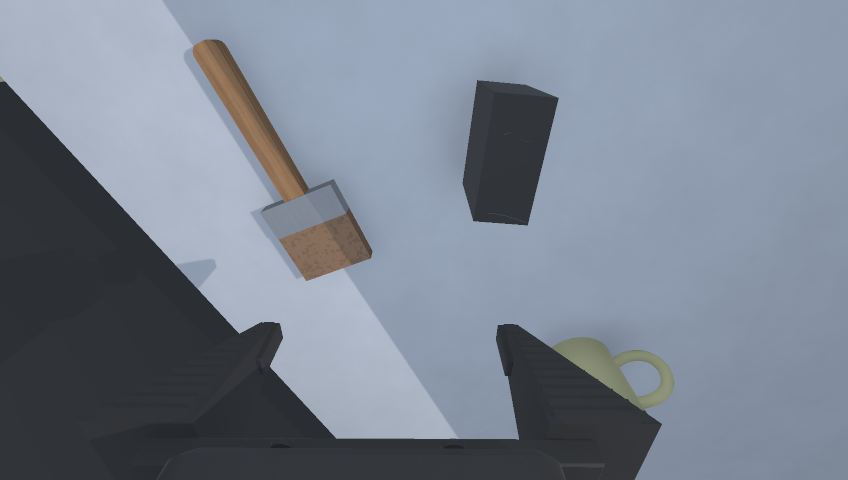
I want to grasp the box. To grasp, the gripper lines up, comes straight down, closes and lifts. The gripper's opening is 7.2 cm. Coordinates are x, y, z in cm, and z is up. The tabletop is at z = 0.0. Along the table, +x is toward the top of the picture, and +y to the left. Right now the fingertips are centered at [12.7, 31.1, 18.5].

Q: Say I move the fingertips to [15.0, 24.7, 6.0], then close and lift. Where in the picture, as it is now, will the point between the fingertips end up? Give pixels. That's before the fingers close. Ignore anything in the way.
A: [511, 159]

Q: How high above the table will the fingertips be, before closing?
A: 6.0 cm

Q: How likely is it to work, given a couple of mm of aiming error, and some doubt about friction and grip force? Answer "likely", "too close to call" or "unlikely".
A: likely
